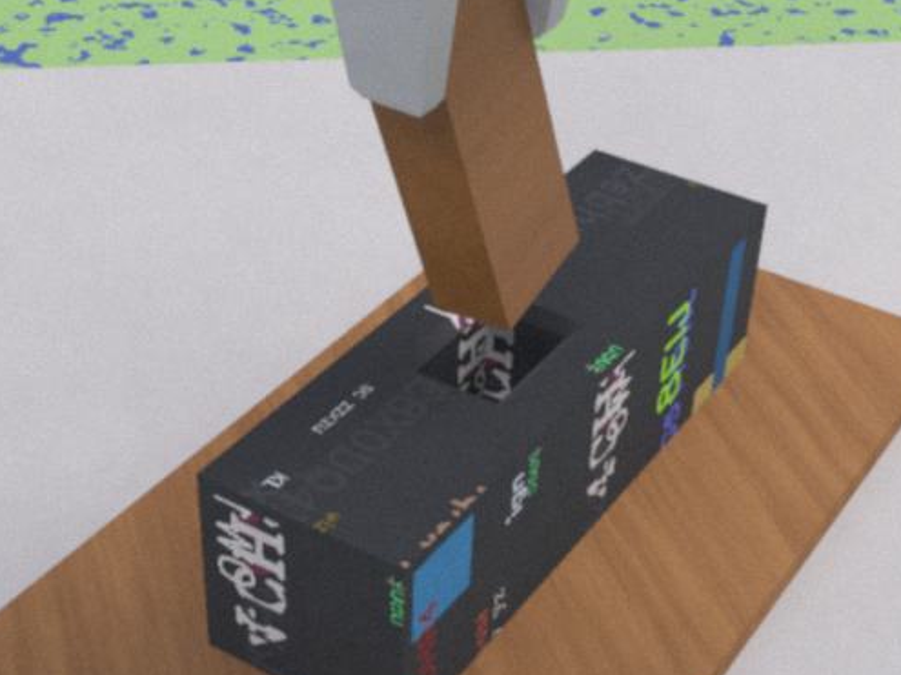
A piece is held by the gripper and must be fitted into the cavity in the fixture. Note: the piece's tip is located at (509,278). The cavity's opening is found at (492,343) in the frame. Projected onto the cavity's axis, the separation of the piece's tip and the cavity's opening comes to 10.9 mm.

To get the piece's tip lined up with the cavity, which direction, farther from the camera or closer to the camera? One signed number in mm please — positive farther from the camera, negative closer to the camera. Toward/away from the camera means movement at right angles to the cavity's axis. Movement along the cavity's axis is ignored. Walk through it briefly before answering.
Tip at (509,278), cavity at (492,343)
Gap along the axis ≈ 10.9 mm
Pushed straight in, it lands at (504,347)
Its miss has a component of 3.7 px closer to the camera
Scale that way ≈ 4.34 px/mm
Offset = 3.7 / 4.34 = 0.9 mm
Answer: 0.9

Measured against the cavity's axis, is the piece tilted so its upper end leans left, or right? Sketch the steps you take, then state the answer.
Tip at (509,278)
30 mm back along its center line: (458,90)
If it were straight, that would be at (522,62)
The difference has a component of 62.2 px left
At about 8.59 px/mm, that's 62.2 / 8.59 = 7.2 mm
Its upper end leans asin(7.2 / 30) = 14° that way, so its tip points right
Answer: Left

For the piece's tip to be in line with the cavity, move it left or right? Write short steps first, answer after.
Tip at (509,278), cavity at (492,343)
Gap along the axis ≈ 10.9 mm
Pushed straight in, it lands at (504,347)
Its miss has a component of 12.3 px right
Scale that way ≈ 7.6 px/mm
Offset = 12.3 / 7.6 = 1.6 mm
Answer: Left

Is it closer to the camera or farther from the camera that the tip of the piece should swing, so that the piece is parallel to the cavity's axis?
Closer
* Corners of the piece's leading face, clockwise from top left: (508,230), (572,246), (509,329), (444,310)
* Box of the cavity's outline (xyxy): [414, 296, 567, 393]
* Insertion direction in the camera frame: [-0.03, 0.80, 0.60]
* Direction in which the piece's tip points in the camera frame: [0.22, 0.67, 0.71]
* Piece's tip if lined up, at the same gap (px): (496,273)
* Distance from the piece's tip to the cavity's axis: 1.8 mm
